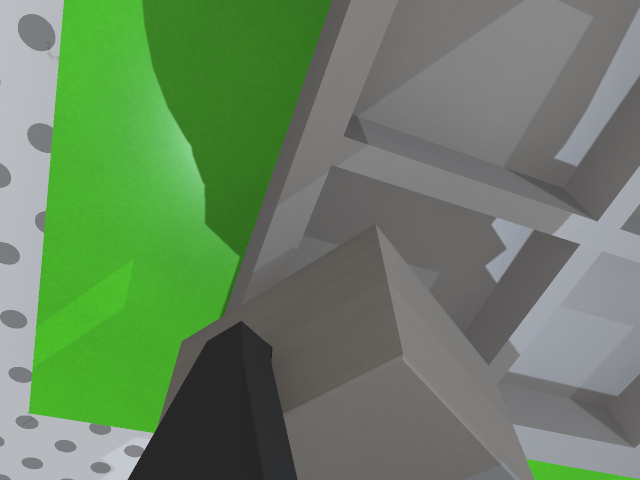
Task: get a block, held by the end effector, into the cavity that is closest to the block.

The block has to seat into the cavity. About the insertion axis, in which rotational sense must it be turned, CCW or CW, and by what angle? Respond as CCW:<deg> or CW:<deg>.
CCW:34
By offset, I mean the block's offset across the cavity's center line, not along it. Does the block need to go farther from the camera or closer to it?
Closer to the camera, by 0.9 mm.
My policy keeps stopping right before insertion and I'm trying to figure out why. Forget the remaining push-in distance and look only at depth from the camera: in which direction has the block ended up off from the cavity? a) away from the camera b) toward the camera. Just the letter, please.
a
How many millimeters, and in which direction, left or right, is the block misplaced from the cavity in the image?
13.1 mm, left
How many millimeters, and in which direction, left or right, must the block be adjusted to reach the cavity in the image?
13.1 mm, right
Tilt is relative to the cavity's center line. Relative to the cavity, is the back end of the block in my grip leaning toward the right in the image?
No
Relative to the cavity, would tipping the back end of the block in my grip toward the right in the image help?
Yes
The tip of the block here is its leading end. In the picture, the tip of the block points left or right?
right
